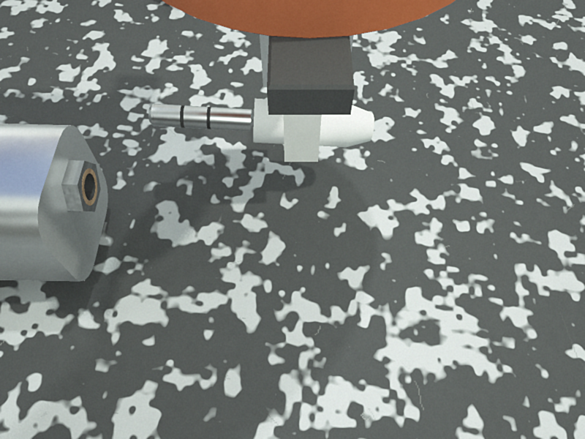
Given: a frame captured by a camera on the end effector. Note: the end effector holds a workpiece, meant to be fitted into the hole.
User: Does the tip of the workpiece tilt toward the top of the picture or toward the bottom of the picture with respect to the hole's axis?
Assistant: Up

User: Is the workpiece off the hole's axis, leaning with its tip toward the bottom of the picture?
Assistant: No

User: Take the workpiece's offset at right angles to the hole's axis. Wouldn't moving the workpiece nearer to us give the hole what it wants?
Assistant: Yes

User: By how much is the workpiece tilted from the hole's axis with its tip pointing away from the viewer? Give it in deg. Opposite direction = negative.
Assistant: -2

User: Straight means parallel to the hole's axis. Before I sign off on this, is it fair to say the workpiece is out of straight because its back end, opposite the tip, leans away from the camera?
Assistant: Yes
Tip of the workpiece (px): (150, 114)
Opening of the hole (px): (89, 186)
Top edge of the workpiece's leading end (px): (150, 106)
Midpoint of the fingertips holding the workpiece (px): (300, 132)
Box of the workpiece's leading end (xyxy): [148, 106, 152, 122]
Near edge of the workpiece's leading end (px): (148, 114)
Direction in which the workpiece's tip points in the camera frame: [-1.00, -0.04, -0.07]
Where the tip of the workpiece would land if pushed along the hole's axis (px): (109, 113)
